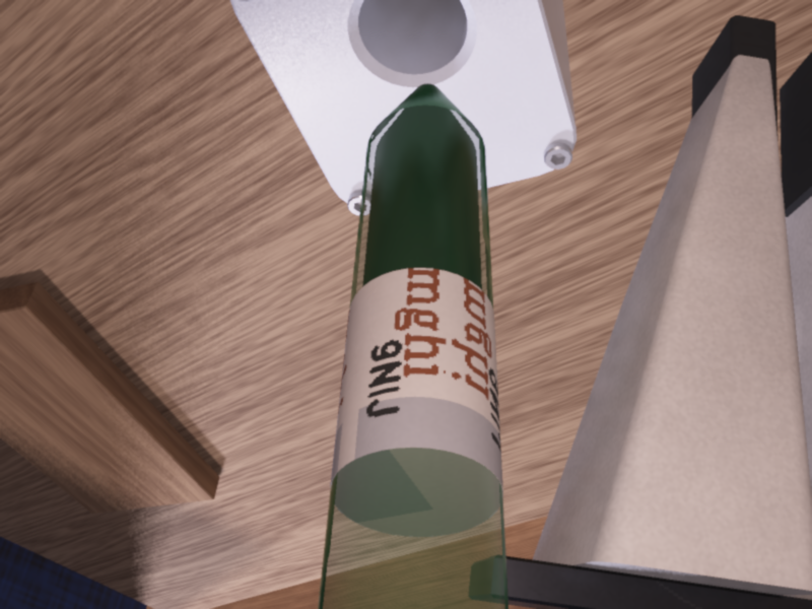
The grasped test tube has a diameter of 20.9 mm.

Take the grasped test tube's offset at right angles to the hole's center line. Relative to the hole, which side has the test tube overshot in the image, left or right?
Right
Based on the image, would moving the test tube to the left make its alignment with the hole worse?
No
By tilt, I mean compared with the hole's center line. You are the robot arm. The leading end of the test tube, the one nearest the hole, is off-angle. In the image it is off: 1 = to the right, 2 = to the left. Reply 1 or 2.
2
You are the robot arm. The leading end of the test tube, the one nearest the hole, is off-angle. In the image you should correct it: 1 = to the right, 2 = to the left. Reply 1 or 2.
1
